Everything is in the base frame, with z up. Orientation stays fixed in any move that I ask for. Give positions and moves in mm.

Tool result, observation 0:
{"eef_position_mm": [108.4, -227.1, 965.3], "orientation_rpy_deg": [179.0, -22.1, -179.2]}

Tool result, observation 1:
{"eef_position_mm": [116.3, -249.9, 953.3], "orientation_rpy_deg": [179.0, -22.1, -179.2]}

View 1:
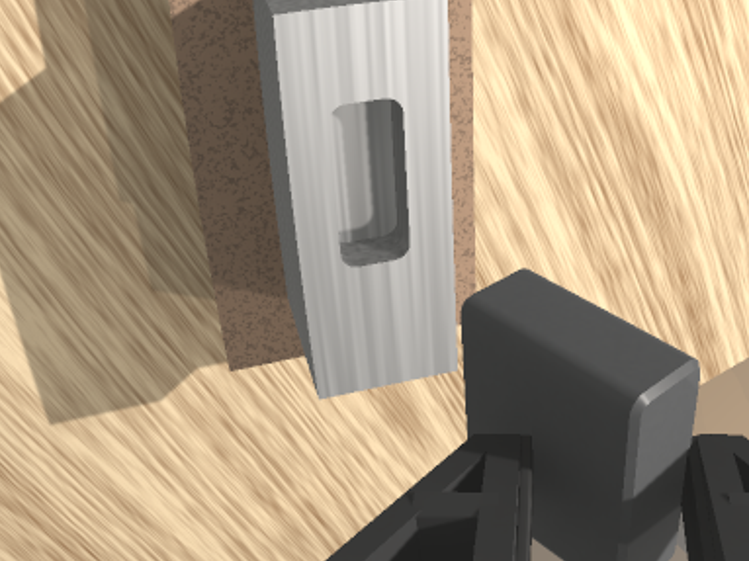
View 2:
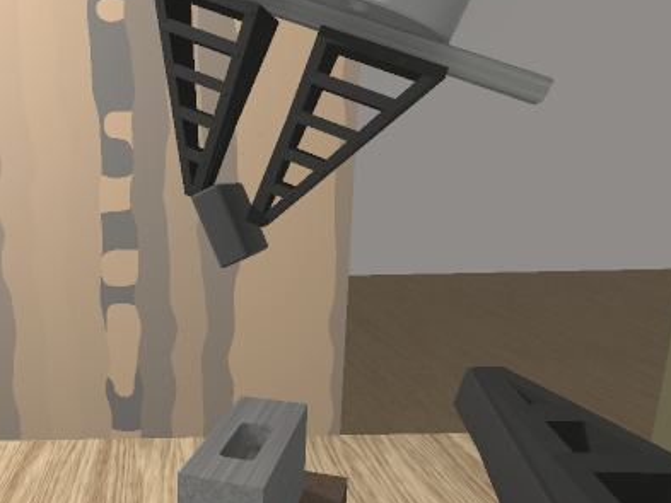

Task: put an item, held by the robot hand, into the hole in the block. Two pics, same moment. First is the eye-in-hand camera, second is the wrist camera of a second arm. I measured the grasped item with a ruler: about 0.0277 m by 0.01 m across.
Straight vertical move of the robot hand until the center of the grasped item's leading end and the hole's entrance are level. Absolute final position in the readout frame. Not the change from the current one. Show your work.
Now at [116.3, -249.9, 953.3]
Move by [0.0, 0.0, -64.4]
x: 116.3 + 0.0 = 116.3
y: -249.9 + 0.0 = -249.9
z: 953.3 - 64.4 = 888.9
Answer: [116.3, -249.9, 888.9]
